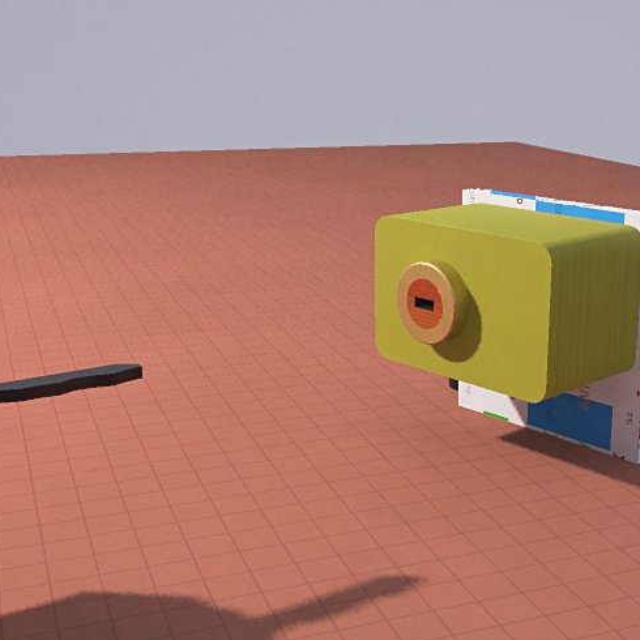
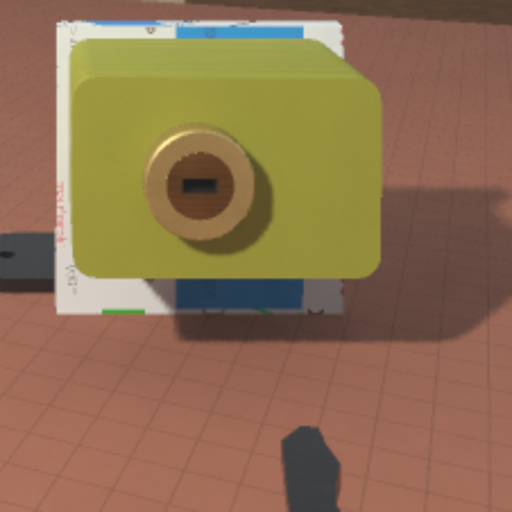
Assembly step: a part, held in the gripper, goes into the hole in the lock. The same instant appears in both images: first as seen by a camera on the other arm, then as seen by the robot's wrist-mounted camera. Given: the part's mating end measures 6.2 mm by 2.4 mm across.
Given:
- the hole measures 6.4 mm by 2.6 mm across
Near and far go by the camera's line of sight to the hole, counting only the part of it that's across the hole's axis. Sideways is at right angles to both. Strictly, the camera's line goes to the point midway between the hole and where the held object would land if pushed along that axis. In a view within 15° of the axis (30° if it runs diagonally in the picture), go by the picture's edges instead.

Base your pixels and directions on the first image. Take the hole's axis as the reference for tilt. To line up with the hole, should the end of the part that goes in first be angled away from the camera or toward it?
away

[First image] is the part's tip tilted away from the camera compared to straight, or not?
no

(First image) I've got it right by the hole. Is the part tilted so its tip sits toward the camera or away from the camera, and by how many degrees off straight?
Tip toward the camera, 8°

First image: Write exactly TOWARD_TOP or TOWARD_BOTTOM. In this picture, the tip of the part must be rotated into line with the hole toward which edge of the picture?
TOWARD_TOP

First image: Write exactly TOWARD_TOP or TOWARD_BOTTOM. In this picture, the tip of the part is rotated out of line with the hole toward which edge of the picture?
TOWARD_BOTTOM

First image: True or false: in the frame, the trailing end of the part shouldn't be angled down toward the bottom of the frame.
False
